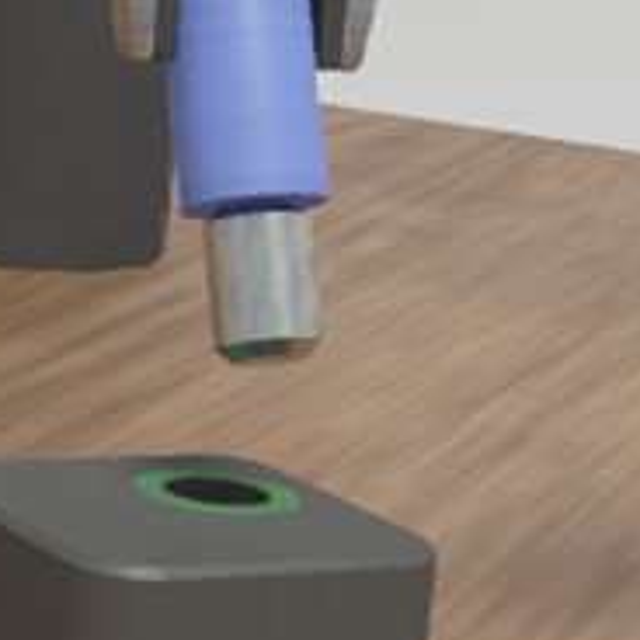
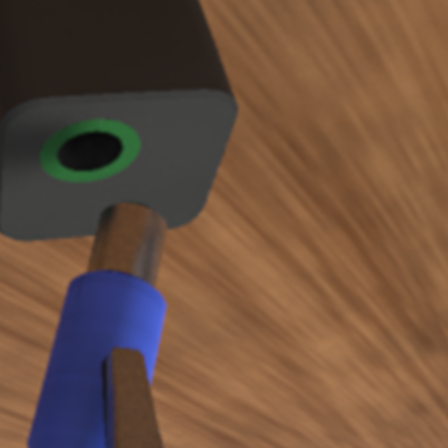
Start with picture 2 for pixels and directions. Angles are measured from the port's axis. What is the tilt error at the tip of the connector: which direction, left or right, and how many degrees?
Right, 21°
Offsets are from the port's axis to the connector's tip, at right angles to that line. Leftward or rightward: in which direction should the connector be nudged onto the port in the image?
Leftward
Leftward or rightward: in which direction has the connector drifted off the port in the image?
Rightward
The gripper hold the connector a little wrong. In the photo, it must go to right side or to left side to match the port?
Left side
